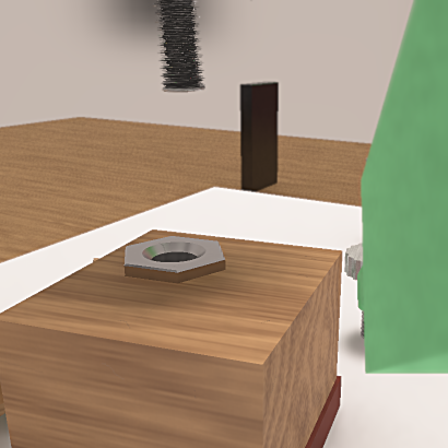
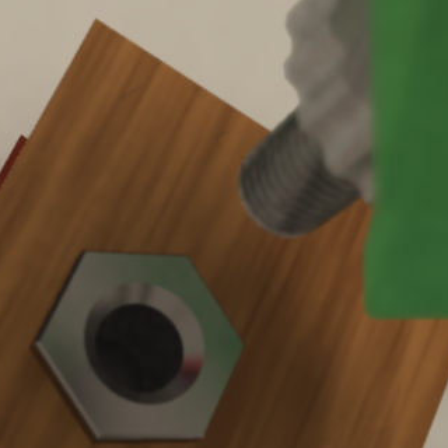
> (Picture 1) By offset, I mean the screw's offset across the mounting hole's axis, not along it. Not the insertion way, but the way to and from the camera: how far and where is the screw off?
1.0 mm too close to the camera

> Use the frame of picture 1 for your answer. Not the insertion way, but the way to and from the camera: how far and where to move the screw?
1.0 mm farther from the camera

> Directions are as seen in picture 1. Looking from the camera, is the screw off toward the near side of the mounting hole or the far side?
Near side

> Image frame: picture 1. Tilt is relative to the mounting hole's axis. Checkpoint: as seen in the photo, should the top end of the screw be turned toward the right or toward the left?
right

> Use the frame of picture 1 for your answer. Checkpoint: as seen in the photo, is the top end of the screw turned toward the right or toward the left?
left

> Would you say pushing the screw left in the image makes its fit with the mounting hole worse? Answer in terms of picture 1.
No

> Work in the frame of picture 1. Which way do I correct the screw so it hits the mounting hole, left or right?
left

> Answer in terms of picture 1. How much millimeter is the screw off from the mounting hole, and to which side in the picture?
4.0 mm to the right
